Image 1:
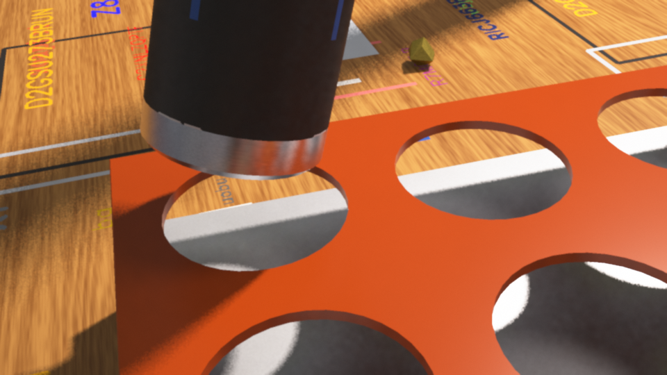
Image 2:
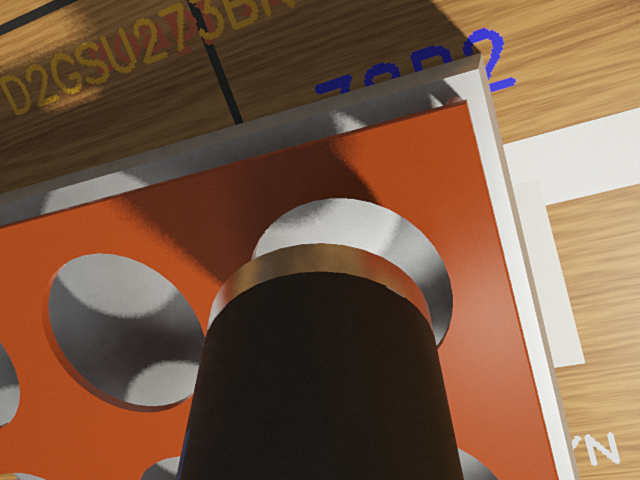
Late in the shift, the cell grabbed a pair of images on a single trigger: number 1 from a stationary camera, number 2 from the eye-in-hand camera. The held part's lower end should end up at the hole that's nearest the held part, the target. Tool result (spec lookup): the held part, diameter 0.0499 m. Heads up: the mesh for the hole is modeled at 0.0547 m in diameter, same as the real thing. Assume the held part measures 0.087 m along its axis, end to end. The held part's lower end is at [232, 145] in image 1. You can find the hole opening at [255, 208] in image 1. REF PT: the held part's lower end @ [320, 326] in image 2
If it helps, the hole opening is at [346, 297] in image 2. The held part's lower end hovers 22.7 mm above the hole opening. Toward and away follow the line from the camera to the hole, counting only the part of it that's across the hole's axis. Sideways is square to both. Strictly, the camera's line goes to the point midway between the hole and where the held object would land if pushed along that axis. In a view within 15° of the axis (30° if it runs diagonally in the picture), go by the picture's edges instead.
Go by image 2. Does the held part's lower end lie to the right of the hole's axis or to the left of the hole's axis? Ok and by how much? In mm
left, 2.8 mm
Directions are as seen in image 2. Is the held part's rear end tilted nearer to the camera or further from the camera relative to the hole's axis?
further
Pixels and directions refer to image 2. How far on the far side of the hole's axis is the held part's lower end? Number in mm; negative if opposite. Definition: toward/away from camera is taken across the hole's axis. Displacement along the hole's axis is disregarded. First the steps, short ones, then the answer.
Image 2: leading end at [320, 326], hole at [346, 297]
Image 1: leading end at [232, 145], hole at [255, 208]
Let g be the gap along the axis, d the offset away from image 2's camera, and s the offset to the right in image 2
s ≈ -2.8 mm
In image 2 it looks 8.5 mm out along the axis: 0.51 g + 0.86 d + 0.01 s = 8.5
In image 1 it looks 17.9 mm out along the axis: 0.8 g - 0.34 d + 0.5 s = 17.9
Solving: g = 22.6 mm, d = -3.5 mm
Answer: -3.5
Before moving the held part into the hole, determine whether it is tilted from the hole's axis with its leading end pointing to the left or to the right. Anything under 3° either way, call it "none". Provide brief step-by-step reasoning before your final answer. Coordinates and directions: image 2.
Leading end at [320, 326]
30 mm back along its center line: [320, 435]
If it were straight, that would be at [279, 406]
The difference has a component of 49.2 px to the right
At about 5.33 px/mm, that's 49.2 / 5.33 = 9.2 mm
Its rear end leans asin(9.2 / 30) = 18° that way, so its leading end points to the left
Answer: left
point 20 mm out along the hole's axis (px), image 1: [248, 151]
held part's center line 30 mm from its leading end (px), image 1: [248, 39]
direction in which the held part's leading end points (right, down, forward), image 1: [-0.20, 0.91, 0.37]
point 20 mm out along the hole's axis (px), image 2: [328, 336]
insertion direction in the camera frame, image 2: [0.25, -0.38, 0.89]
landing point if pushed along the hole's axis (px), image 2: [341, 282]
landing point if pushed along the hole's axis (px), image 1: [240, 210]
